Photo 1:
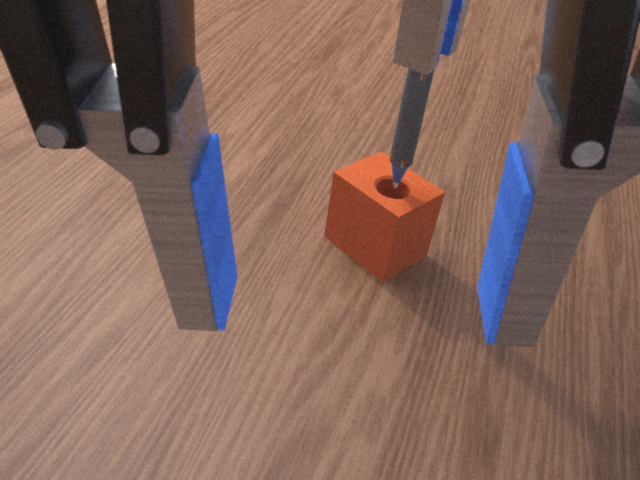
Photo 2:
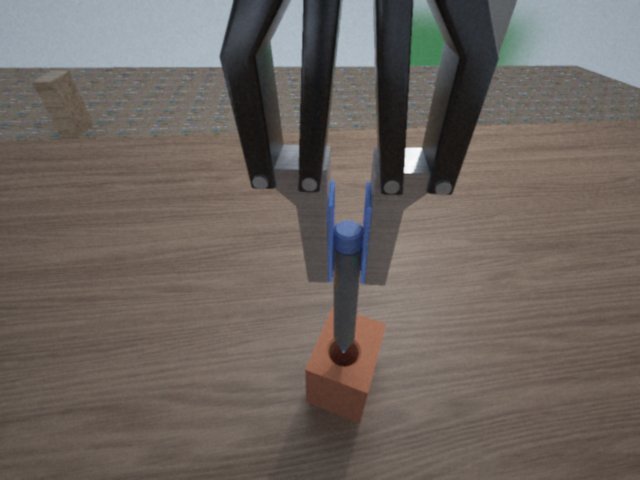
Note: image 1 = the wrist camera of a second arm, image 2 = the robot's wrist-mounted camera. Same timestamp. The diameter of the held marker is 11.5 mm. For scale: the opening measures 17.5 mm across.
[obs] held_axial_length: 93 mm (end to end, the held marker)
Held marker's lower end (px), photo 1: x=395, y=187
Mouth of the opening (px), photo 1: x=393, y=187
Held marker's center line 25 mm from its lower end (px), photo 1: x=404, y=145
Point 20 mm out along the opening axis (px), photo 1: x=401, y=153
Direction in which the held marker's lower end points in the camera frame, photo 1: [-0.09, 0.73, 0.67]
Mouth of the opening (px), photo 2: x=343, y=350
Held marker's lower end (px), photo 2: x=343, y=352
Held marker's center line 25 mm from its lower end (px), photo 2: x=344, y=327
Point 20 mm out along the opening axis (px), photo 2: x=346, y=331
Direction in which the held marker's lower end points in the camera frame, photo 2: [0.01, 0.75, 0.66]
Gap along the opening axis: 0.2 mm
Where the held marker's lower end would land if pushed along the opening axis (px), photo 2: x=343, y=352
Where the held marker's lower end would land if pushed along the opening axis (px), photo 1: x=395, y=187
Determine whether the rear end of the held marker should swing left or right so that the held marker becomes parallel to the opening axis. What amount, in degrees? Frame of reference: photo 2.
2° right
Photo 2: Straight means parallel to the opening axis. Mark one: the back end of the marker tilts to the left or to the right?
left
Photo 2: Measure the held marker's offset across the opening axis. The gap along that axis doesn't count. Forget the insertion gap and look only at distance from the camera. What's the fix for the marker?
Move it away from the camera.
